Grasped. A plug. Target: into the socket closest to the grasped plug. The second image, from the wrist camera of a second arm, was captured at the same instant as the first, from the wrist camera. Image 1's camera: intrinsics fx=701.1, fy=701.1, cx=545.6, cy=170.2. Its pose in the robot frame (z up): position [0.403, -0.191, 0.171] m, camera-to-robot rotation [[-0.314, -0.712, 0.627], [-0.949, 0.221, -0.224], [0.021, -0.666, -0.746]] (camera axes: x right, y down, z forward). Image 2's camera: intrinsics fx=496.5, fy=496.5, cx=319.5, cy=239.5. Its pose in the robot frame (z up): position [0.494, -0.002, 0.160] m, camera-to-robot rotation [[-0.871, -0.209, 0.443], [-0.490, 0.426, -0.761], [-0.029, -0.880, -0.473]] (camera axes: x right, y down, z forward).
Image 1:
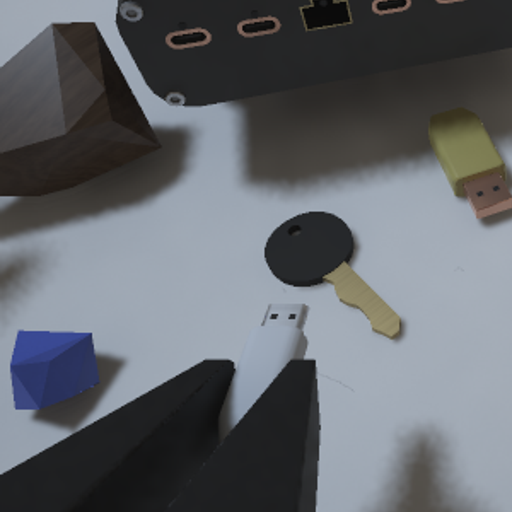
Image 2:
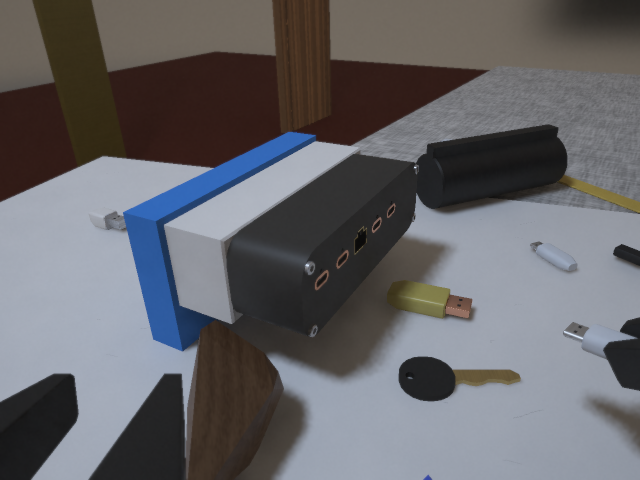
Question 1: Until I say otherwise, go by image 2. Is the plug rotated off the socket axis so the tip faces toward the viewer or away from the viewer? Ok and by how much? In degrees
Away, 18 degrees
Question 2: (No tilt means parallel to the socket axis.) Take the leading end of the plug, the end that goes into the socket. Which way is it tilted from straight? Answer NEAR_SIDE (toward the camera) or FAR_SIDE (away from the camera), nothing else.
FAR_SIDE
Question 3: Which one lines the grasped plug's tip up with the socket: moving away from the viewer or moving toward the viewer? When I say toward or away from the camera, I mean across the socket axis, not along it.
Toward
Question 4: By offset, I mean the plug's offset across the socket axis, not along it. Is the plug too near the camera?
No
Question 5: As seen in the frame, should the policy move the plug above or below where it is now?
Above
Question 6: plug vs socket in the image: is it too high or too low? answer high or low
low
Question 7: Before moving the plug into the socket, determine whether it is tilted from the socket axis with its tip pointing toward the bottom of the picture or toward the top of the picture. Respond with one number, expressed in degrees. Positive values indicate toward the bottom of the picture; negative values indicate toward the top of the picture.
-6
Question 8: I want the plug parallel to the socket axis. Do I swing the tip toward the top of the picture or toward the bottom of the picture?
Down
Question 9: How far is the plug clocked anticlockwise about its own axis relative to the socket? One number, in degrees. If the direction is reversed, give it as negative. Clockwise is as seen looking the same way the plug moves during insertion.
0
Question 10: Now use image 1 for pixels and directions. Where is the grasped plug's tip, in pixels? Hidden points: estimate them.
(289, 306)
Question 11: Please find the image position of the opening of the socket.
(259, 26)
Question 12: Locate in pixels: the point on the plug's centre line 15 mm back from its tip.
(267, 372)
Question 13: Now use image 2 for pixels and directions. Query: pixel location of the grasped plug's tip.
(567, 328)
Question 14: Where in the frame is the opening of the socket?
(342, 259)
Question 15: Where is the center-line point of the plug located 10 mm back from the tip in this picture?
(597, 339)
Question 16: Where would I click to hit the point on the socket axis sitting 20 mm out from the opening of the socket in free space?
(385, 270)
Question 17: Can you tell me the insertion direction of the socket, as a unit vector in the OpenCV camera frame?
[-0.87, -0.21, 0.44]
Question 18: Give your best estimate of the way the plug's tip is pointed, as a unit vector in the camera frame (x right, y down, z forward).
[-0.67, -0.25, 0.70]
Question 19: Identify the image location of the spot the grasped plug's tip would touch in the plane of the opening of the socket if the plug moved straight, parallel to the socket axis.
(342, 269)
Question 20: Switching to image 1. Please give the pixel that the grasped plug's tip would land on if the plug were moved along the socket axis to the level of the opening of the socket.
(262, 40)
